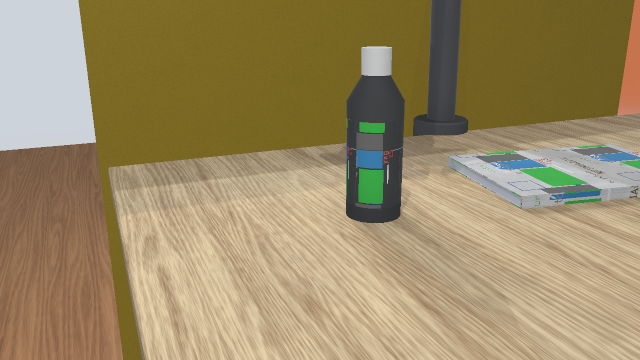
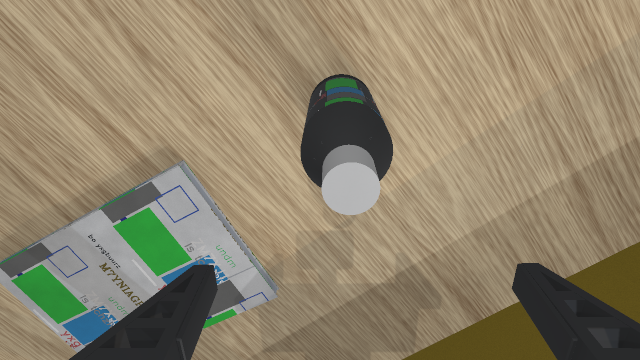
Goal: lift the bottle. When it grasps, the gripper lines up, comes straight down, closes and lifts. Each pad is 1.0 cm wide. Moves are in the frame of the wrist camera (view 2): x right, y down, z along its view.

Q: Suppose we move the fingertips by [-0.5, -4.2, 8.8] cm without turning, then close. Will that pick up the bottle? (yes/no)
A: yes
